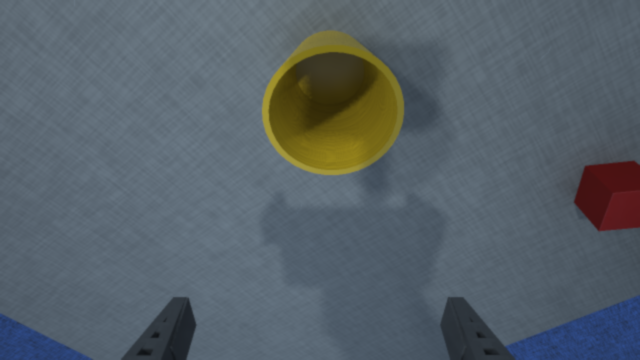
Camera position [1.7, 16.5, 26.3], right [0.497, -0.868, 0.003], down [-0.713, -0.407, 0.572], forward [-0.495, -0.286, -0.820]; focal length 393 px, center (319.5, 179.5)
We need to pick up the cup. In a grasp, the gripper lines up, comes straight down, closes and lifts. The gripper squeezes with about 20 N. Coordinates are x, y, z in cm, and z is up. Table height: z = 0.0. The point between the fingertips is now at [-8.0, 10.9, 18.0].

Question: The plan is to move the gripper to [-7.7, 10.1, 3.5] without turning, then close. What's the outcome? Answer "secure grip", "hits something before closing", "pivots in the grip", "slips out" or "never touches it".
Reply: secure grip
